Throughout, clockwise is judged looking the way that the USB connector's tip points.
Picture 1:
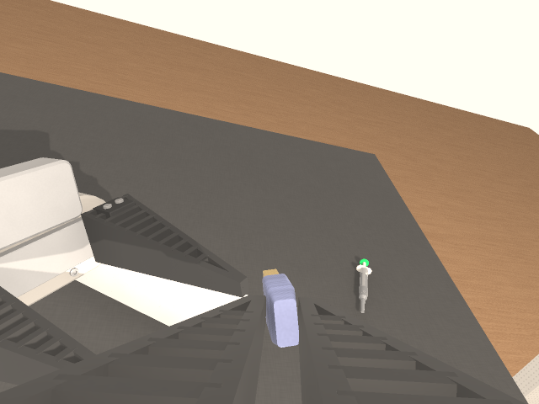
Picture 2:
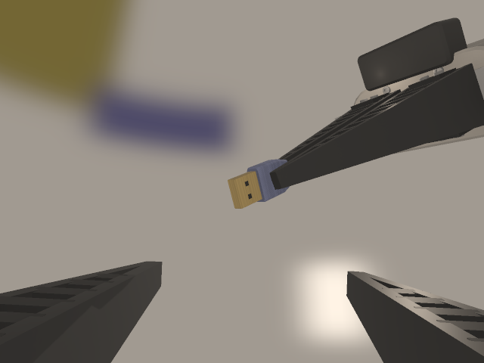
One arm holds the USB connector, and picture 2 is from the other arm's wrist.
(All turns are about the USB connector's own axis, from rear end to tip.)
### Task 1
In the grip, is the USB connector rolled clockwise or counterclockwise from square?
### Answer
Counterclockwise
